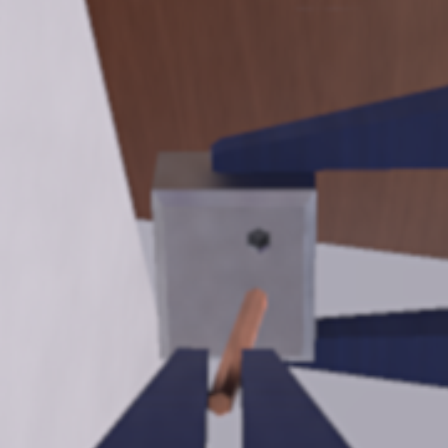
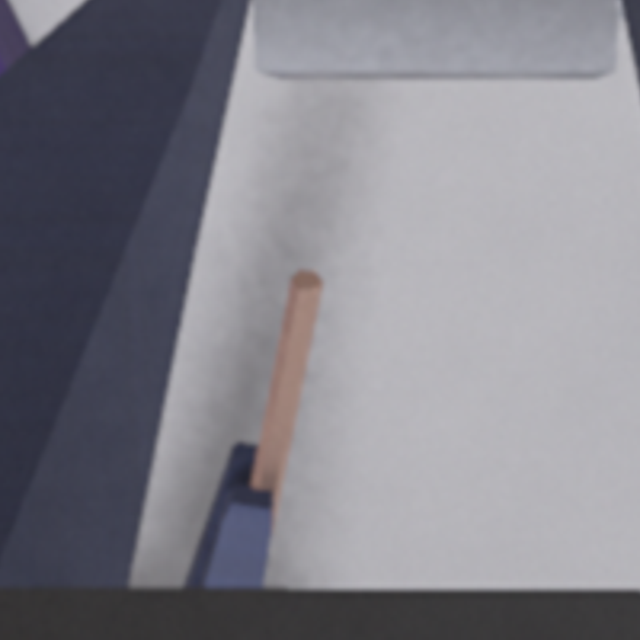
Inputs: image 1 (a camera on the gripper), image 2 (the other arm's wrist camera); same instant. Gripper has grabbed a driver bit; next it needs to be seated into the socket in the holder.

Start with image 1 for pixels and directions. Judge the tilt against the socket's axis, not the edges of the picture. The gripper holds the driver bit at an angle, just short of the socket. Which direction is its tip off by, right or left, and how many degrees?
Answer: Right, 6 degrees
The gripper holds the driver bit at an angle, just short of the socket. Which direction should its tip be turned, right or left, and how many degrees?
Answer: Left, 6 degrees
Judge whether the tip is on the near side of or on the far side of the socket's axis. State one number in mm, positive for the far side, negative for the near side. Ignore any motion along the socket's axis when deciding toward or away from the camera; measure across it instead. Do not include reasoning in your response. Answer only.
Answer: -4.4
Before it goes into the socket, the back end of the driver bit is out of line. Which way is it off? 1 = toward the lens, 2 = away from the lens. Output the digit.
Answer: 1
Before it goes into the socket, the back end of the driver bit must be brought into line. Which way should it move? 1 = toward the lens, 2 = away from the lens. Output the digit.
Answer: 2
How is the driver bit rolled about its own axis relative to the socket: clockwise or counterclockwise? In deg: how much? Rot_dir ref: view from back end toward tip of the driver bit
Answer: Hard to tell from this view: somewhere between 26° clockwise and 2° counterclockwise. A closer look or another angle would help.
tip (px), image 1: x=256, y=298
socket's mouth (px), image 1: x=259, y=240
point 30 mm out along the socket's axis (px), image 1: x=256, y=346
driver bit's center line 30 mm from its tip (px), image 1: x=225, y=387
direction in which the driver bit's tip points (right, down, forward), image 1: [0.15, -0.31, 0.94]
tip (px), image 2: x=307, y=279
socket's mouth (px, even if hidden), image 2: x=351, y=39
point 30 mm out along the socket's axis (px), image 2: x=356, y=323
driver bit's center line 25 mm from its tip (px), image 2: x=270, y=467
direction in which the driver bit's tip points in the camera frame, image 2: [0.18, -0.85, -0.49]
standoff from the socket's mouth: 25.0 mm
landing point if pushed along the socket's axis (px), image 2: x=300, y=39
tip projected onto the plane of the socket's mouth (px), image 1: x=258, y=213
